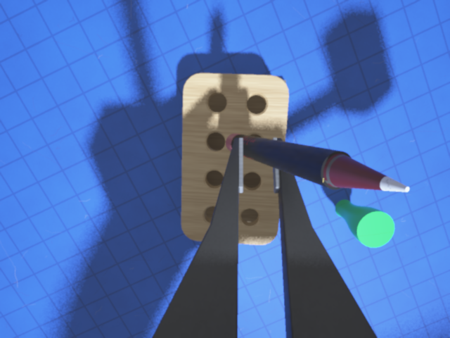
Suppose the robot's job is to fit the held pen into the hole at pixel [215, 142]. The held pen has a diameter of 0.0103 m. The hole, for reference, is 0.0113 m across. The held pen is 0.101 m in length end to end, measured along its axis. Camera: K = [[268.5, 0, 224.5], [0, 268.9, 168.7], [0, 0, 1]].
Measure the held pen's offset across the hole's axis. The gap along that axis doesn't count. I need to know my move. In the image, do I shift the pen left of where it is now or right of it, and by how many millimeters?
Left of it, 11.2 mm

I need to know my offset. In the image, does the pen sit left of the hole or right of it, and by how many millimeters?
Right of it, 11.2 mm

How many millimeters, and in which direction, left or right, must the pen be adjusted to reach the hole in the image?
11.2 mm, left

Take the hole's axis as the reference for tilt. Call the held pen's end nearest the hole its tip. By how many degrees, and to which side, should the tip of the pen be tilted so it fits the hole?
21° to the right
